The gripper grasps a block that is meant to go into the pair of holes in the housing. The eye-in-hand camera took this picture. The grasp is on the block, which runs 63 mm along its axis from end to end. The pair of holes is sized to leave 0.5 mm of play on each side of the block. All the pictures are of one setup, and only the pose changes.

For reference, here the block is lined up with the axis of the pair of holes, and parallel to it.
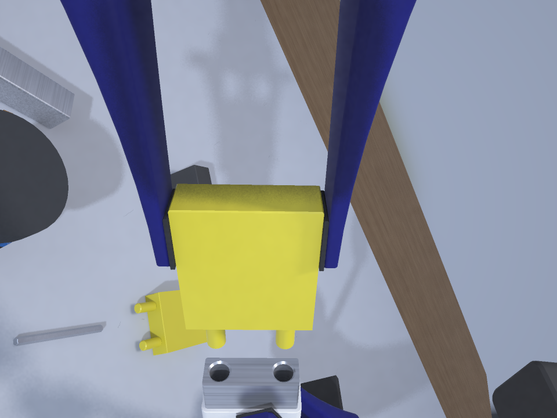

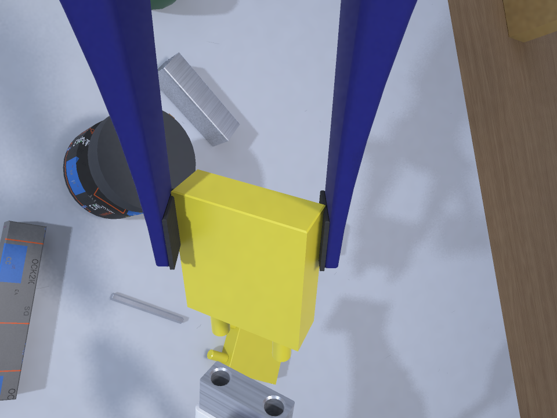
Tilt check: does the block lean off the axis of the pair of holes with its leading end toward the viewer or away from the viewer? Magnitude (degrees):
away, 8°
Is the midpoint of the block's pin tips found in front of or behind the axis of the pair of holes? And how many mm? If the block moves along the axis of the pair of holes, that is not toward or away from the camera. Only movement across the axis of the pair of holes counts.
behind, 0.1 mm
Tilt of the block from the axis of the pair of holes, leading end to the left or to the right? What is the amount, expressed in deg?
right, 4°
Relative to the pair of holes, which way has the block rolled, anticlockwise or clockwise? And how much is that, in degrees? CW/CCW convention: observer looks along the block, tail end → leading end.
anticlockwise, 4°
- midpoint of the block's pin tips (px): [250, 342]
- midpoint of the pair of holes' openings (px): [246, 390]

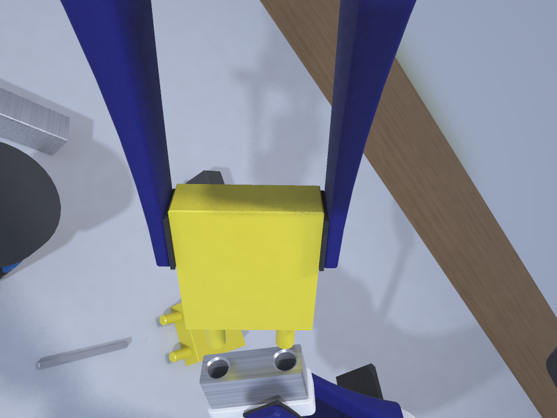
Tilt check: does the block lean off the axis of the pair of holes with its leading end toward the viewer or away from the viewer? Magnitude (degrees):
away, 4°
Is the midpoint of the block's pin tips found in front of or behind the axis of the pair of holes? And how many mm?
behind, 5.2 mm
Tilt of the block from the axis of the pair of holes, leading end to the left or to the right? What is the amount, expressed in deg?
left, 10°
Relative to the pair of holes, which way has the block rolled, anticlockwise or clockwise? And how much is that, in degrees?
0°
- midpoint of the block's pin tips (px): [250, 342]
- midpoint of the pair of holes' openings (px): [251, 363]

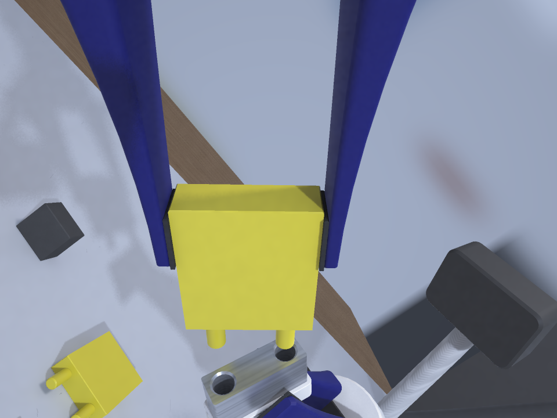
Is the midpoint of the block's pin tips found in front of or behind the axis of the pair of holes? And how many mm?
behind, 7.5 mm
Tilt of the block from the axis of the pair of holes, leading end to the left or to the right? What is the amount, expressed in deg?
left, 4°
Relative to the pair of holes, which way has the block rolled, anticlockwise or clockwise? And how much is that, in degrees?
clockwise, 29°
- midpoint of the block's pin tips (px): [250, 342]
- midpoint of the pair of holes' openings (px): [254, 366]

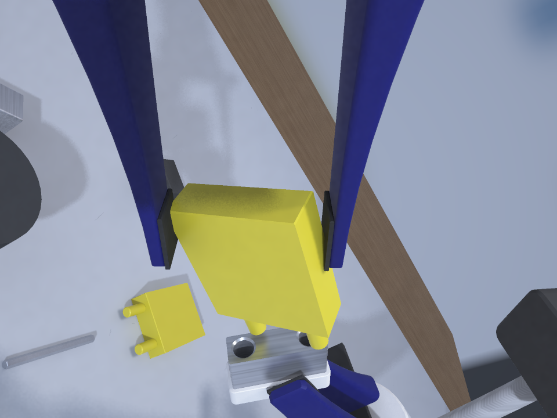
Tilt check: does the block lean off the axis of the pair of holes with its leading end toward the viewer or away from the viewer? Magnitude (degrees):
away, 2°
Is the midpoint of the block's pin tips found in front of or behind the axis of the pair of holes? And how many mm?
in front, 0.9 mm
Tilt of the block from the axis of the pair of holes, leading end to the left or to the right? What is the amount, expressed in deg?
right, 12°
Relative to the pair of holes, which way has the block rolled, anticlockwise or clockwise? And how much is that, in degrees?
clockwise, 34°
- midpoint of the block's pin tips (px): [287, 335]
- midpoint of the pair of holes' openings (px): [276, 341]

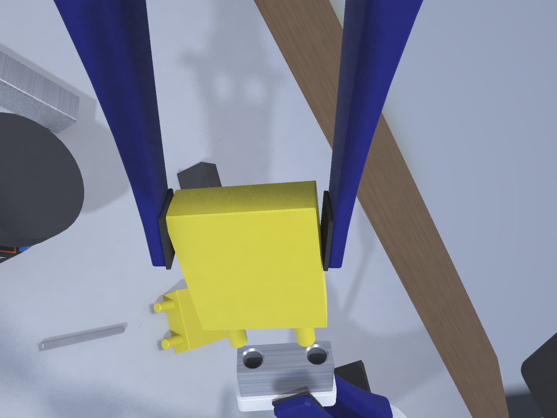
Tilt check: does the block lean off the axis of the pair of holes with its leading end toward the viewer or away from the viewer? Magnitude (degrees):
0°
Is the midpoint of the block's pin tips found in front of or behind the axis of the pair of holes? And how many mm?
in front, 2.3 mm
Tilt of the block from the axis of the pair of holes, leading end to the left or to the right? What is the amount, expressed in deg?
right, 5°
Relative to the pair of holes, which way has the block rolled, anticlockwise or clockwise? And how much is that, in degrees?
clockwise, 7°
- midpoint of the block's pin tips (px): [272, 340]
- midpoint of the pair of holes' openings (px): [284, 356]

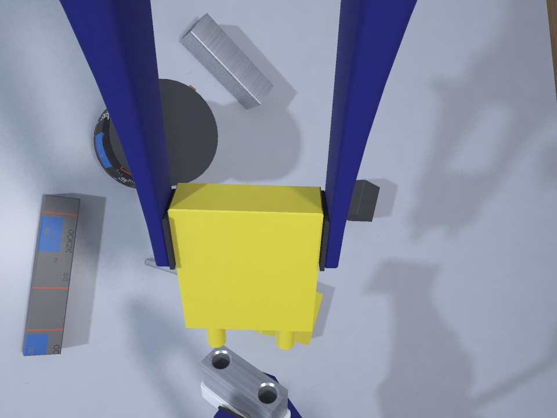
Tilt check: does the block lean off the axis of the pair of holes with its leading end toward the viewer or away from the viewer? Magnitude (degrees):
0°
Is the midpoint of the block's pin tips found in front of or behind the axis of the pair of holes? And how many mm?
in front, 3.5 mm
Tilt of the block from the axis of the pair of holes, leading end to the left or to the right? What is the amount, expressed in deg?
0°
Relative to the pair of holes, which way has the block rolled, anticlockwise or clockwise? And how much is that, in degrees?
anticlockwise, 36°
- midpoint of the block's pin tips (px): [251, 341]
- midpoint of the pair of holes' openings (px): [243, 375]

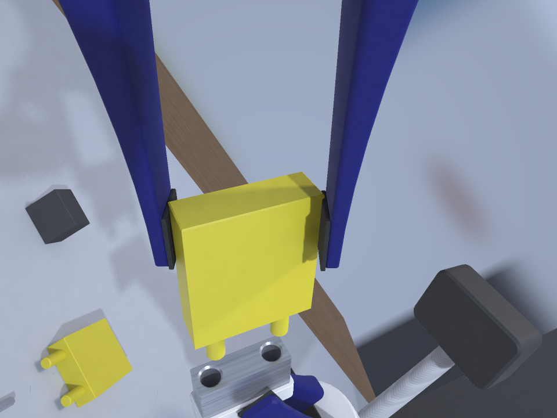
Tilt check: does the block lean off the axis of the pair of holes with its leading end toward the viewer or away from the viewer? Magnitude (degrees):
away, 1°
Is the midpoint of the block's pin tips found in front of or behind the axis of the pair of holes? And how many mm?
behind, 1.1 mm
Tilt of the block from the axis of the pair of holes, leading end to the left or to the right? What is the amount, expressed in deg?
left, 1°
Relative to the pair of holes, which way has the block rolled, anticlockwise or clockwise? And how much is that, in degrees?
clockwise, 1°
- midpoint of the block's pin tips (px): [248, 341]
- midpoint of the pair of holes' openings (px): [241, 363]
